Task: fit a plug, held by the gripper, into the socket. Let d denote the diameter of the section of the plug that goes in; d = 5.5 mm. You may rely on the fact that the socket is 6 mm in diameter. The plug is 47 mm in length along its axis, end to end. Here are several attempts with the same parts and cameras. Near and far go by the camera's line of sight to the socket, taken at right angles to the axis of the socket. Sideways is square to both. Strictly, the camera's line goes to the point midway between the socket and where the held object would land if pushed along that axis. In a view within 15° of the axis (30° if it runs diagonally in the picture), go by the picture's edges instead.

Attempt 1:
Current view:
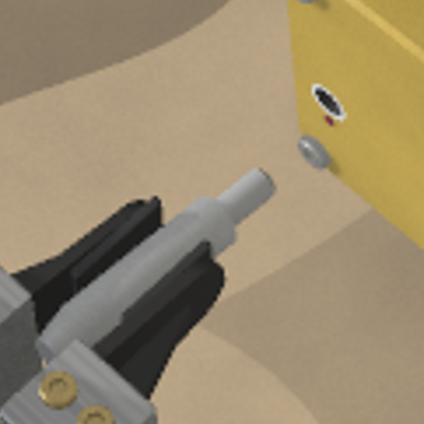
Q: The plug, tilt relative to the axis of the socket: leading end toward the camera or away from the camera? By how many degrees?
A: Away, 5 degrees
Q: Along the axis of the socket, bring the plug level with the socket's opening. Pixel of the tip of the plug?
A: (347, 105)

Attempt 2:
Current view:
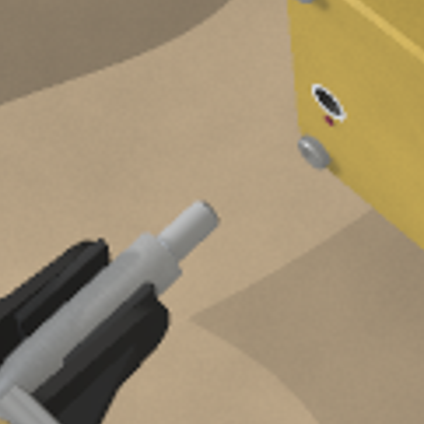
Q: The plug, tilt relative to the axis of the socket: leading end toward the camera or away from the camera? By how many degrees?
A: 0 degrees
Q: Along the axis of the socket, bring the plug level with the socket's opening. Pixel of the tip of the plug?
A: (328, 102)

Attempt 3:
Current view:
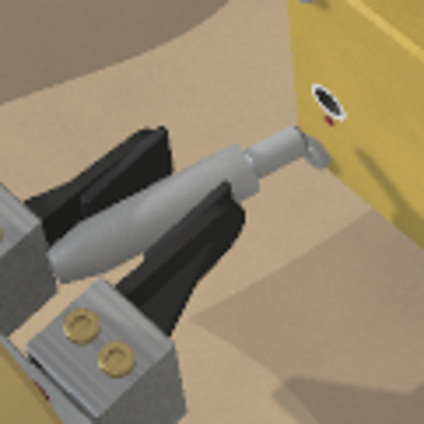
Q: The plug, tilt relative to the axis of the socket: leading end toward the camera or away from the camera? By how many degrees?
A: Toward, 7 degrees
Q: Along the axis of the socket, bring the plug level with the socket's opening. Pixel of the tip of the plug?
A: (328, 114)

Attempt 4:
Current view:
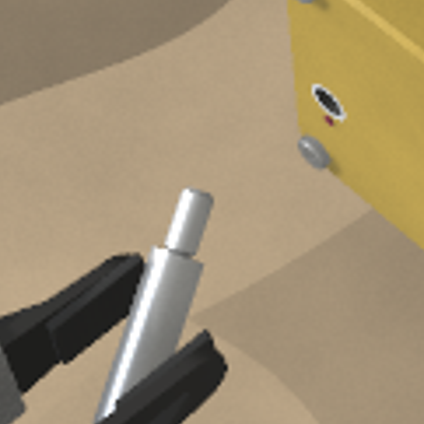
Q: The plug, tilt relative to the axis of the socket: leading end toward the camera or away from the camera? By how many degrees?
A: Toward, 17 degrees
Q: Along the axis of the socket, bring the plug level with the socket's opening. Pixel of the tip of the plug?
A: (312, 88)

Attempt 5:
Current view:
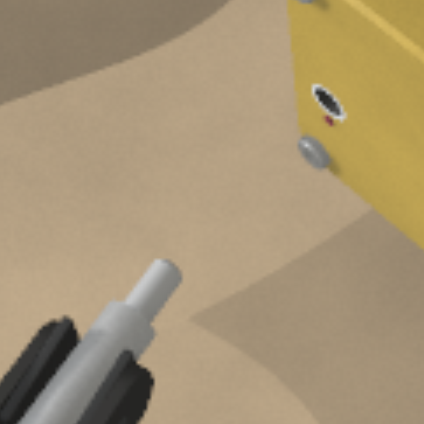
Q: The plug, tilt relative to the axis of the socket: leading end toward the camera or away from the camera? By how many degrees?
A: Away, 5 degrees
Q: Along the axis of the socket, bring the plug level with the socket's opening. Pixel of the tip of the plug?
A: (340, 111)

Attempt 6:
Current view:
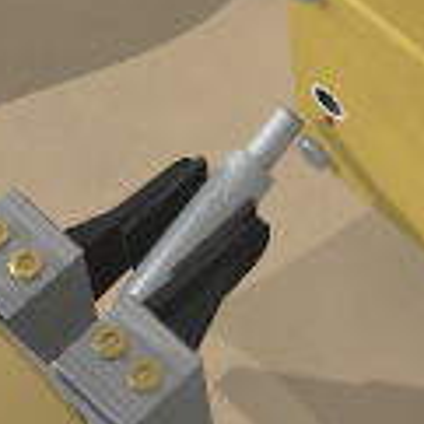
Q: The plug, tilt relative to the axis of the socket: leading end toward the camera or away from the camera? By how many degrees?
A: Toward, 10 degrees
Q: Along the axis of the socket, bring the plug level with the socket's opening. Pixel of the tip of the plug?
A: (304, 104)

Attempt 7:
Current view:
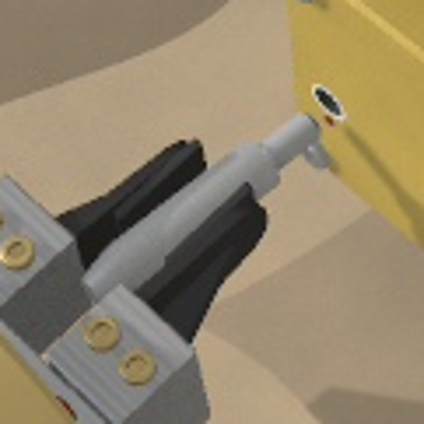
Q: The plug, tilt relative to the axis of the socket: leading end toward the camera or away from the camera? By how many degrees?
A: Toward, 4 degrees
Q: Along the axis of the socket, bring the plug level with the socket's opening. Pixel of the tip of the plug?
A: (329, 108)
